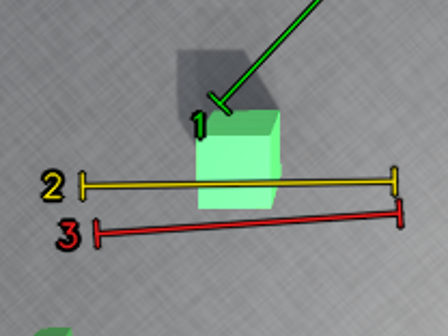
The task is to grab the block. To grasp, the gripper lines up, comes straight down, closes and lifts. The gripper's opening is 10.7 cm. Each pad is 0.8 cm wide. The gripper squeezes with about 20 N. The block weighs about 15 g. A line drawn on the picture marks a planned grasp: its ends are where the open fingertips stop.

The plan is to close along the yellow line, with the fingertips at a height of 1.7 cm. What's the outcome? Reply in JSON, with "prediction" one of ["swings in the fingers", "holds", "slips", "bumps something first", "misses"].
{"prediction": "holds"}
